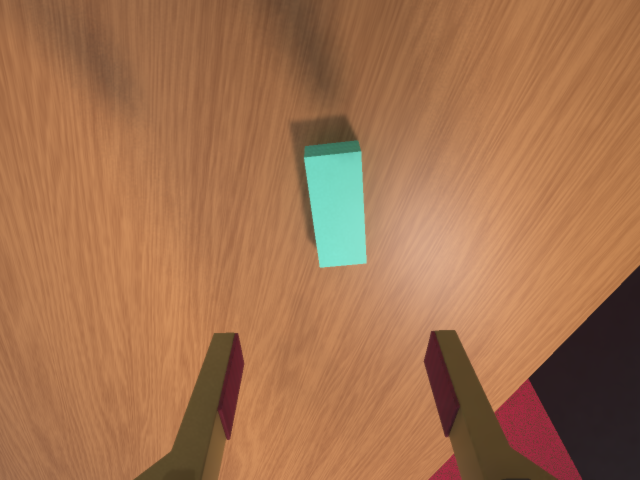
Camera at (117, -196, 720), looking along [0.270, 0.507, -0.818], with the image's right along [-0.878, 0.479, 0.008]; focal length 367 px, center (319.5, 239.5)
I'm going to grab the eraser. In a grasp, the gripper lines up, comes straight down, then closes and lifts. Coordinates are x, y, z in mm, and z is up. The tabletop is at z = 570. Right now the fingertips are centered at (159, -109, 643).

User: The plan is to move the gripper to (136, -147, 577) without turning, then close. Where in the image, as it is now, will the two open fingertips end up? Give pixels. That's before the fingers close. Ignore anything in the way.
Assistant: (260, 143) and (409, 141)

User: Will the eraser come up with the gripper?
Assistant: Yes
